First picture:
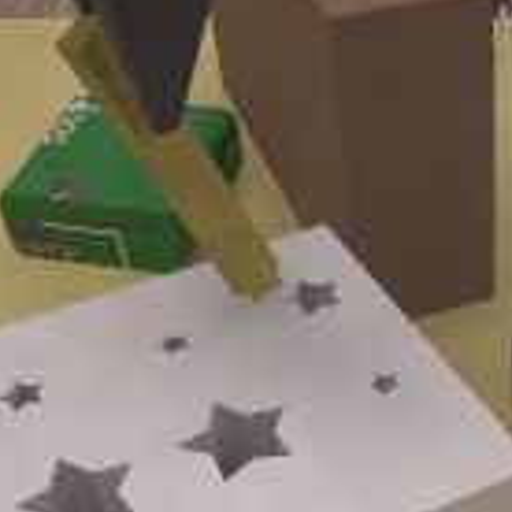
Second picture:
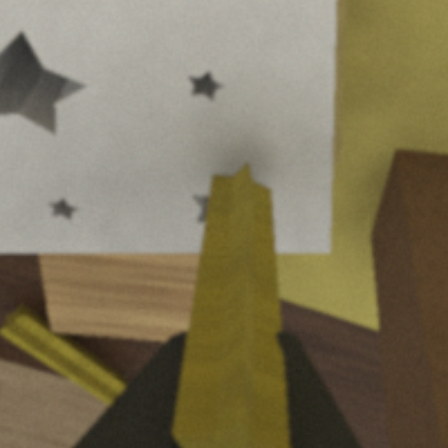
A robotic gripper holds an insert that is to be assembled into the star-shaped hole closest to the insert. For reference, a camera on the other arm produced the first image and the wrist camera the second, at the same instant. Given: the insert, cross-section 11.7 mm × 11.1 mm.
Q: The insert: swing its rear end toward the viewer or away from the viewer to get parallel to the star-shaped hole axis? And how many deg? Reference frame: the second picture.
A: 21° away
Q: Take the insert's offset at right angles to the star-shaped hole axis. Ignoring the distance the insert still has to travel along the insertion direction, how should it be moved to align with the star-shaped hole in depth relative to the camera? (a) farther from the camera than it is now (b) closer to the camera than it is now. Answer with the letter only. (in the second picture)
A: a
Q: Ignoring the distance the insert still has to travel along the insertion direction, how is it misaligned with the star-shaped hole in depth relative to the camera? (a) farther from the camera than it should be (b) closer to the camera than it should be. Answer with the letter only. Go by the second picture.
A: b
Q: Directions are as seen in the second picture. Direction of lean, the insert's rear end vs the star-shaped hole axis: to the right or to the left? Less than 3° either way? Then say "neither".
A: neither
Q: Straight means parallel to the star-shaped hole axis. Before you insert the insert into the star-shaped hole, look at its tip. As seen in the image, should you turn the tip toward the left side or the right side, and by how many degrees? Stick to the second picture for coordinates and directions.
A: The right side, 2 degrees
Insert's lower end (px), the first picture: (262, 284)
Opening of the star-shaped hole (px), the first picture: (313, 296)
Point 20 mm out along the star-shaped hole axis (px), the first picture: (301, 213)
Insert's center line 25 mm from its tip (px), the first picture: (198, 192)
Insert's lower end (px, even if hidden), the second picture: (239, 189)
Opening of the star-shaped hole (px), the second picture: (221, 209)
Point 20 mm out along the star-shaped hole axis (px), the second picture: (207, 293)
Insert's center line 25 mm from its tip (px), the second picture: (236, 259)
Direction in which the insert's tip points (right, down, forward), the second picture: [-0.09, -0.27, 0.96]
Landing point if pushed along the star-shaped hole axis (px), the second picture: (241, 177)
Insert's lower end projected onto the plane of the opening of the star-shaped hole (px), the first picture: (264, 297)
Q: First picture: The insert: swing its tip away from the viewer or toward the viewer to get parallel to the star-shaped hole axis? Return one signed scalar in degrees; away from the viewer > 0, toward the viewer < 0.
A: -2
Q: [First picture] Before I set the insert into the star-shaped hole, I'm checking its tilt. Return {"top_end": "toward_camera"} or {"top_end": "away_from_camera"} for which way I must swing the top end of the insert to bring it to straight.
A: {"top_end": "away_from_camera"}
